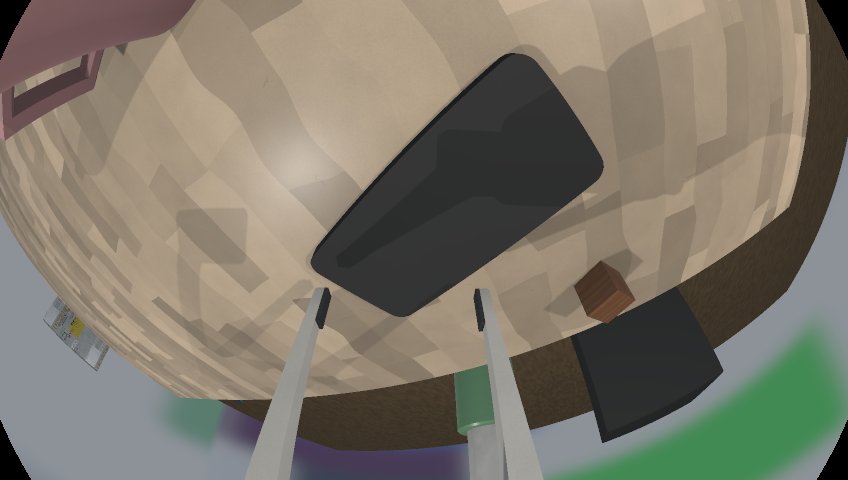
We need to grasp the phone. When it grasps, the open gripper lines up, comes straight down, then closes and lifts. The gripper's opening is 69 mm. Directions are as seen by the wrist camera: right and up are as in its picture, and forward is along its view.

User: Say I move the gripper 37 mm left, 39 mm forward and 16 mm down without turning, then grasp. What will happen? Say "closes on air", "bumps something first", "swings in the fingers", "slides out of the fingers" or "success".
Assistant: bumps something first

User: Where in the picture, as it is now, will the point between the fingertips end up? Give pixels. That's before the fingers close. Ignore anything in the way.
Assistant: (347, 305)

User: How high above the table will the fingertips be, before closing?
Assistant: 2 mm

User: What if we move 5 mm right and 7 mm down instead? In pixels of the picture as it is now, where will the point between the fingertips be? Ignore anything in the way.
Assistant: (412, 308)
